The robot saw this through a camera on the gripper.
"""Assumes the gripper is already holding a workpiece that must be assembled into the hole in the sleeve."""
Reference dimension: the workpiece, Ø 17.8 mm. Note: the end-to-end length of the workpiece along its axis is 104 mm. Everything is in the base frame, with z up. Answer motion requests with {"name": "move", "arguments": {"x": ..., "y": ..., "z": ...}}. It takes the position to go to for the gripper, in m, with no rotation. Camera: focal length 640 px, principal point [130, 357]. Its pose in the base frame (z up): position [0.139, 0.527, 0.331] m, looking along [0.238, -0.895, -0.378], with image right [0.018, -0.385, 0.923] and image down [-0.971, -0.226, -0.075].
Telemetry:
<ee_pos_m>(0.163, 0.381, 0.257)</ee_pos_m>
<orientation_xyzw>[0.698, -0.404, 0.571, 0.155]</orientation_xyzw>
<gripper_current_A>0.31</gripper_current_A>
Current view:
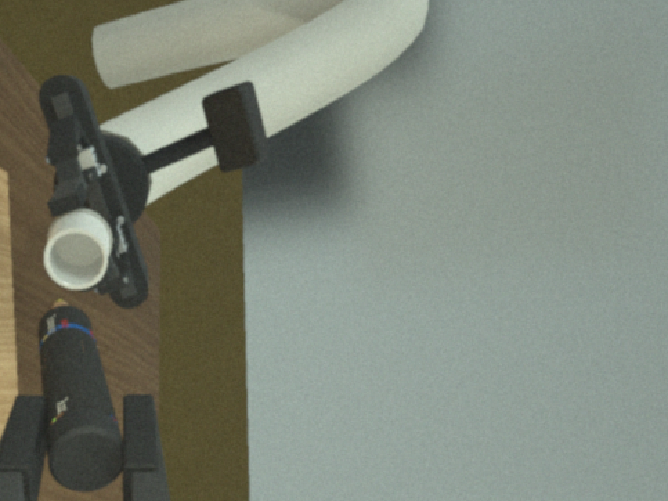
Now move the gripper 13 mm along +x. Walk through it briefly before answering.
Now at (0.163, 0.381, 0.257)
Move by (0.013, 0.000, 0.000)
x: 0.163 + 0.013 = 0.176
y: 0.381 + 0.000 = 0.381
z: 0.257 + 0.000 = 0.257
Answer: {"name": "move", "arguments": {"x": 0.176, "y": 0.381, "z": 0.257}}

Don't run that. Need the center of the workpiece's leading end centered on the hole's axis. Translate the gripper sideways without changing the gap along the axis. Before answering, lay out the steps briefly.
Now at (0.163, 0.381, 0.257)
Move by (-0.001, -0.001, 0.002)
x: 0.163 - 0.001 = 0.162
y: 0.381 - 0.001 = 0.380
z: 0.257 + 0.002 = 0.259
Answer: {"name": "move", "arguments": {"x": 0.162, "y": 0.380, "z": 0.259}}

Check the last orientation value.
[0.698, -0.404, 0.571, 0.155]
